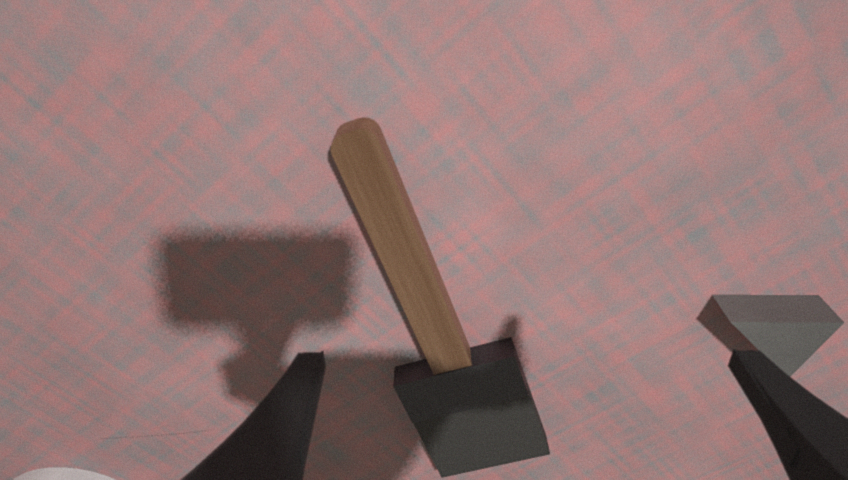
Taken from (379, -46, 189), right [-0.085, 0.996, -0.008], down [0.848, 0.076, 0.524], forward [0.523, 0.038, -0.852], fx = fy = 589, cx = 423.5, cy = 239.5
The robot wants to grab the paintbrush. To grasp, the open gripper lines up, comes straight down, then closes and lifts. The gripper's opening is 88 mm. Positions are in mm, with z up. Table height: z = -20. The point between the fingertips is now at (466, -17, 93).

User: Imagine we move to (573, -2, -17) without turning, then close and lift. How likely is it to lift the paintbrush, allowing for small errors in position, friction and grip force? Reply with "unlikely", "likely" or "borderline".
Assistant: borderline

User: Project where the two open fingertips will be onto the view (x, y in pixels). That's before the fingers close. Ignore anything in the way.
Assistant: (391, 369) and (578, 368)

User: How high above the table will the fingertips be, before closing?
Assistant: 3 mm
